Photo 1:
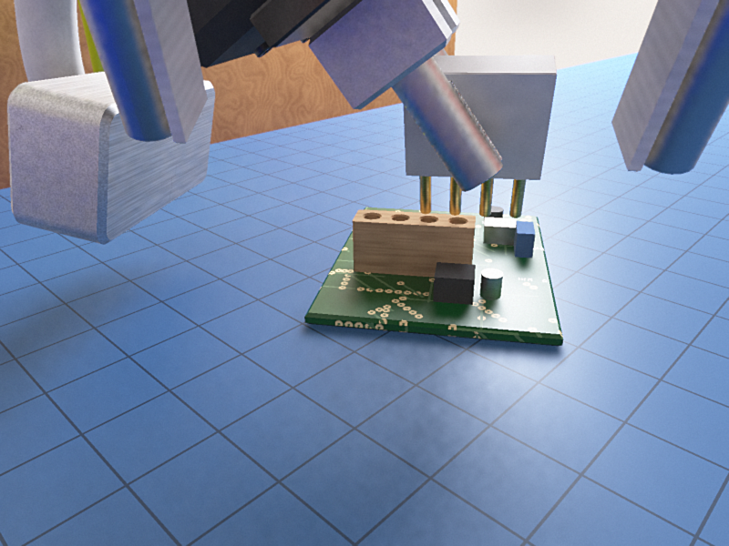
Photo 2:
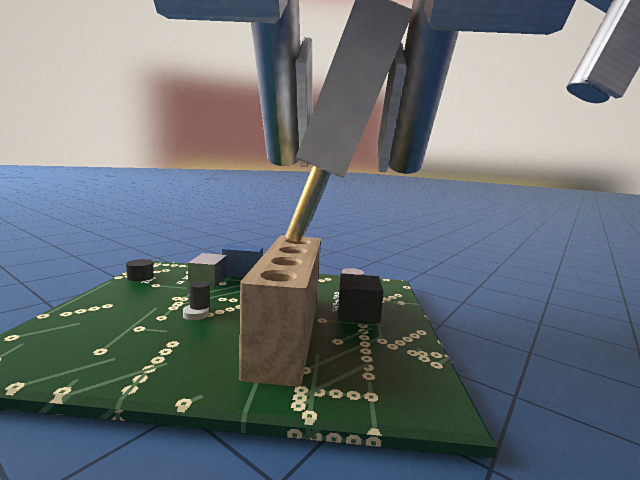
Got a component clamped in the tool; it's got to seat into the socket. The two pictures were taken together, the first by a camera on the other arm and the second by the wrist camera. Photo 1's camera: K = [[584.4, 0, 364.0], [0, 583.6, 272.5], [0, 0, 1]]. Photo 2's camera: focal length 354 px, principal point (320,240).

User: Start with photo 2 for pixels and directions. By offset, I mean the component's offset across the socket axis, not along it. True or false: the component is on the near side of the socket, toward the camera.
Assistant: False
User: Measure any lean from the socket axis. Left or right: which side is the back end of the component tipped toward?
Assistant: Right
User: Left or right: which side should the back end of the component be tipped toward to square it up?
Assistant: Left
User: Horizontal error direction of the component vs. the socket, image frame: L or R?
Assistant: R
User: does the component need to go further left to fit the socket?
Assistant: yes
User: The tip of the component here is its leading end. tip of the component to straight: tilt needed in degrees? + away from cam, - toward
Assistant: -3°
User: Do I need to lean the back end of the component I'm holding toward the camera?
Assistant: No.
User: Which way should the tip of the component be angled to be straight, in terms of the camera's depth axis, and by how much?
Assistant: Toward the camera, 3°
